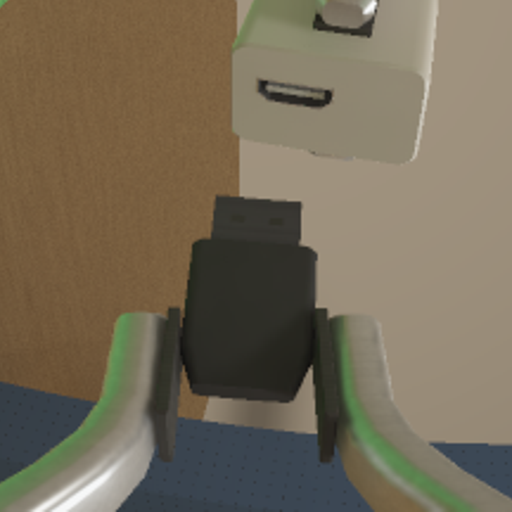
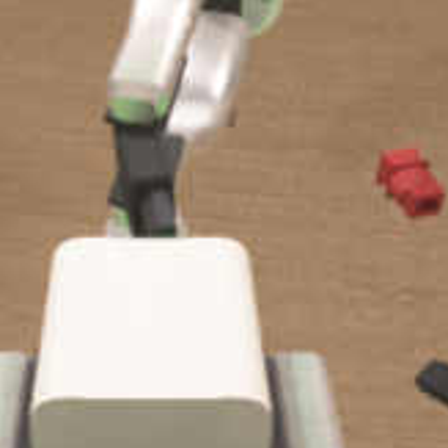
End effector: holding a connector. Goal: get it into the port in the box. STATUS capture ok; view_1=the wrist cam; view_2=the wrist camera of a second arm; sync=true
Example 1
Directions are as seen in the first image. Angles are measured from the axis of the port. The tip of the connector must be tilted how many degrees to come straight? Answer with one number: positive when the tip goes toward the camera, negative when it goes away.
-9°

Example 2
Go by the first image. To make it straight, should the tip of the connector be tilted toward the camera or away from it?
The tip should be tilted 9° away from the camera.

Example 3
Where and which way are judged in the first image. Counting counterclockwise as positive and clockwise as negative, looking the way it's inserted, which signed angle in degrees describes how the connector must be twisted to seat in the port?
4°

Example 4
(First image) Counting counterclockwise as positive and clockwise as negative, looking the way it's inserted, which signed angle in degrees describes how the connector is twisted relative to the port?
-4°

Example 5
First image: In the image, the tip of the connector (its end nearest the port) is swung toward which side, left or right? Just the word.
left

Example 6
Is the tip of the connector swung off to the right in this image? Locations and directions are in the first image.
No.
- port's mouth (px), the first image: [294, 94]
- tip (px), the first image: [258, 204]
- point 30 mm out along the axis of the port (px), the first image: [257, 207]
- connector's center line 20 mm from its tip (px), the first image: [249, 314]
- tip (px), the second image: [165, 256]
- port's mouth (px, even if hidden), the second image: [167, 378]
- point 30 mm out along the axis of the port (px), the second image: [164, 254]
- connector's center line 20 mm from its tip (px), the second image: [142, 177]
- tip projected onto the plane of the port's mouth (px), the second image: [167, 378]
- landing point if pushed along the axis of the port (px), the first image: [294, 94]

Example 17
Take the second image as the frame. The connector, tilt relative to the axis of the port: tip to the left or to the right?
right
